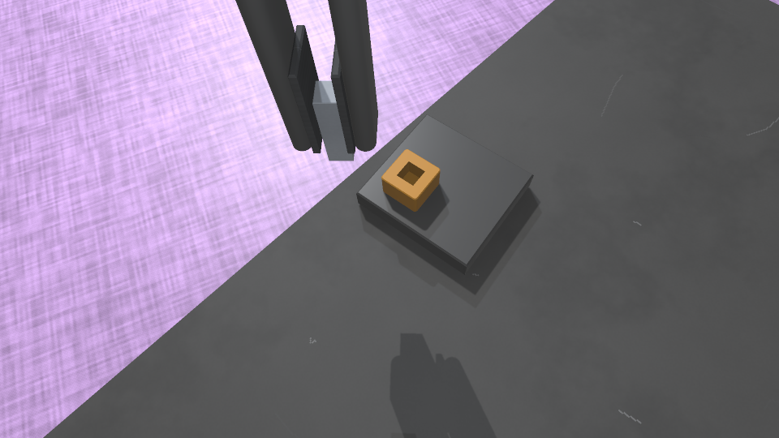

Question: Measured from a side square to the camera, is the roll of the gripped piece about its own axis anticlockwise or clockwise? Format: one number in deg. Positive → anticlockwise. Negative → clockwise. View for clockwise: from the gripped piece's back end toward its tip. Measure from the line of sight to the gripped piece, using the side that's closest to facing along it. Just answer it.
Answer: -16

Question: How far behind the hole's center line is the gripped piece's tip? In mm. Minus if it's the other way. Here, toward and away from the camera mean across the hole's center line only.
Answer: -10.9

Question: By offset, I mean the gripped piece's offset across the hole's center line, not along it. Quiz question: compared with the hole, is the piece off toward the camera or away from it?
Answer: Toward it

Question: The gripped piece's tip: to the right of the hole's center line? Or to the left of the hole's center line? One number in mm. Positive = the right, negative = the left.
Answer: -23.9

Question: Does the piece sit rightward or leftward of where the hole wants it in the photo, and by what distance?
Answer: Leftward, 23.9 mm

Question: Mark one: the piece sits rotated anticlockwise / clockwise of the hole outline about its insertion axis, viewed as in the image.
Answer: anticlockwise

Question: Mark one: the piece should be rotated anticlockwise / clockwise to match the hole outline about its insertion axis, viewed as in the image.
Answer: clockwise

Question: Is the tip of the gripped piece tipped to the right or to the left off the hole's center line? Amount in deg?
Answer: 0 degrees
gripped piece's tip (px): (342, 150)
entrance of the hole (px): (410, 173)
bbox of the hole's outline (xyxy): [396, 161, 425, 185]
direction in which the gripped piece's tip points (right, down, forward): [0.04, 0.44, 0.90]
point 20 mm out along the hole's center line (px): (410, 145)
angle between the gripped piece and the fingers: 0 degrees
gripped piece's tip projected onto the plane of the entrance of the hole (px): (354, 203)
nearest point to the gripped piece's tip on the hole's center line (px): (410, 116)
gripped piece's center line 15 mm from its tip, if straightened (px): (335, 122)
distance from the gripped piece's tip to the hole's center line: 26.3 mm
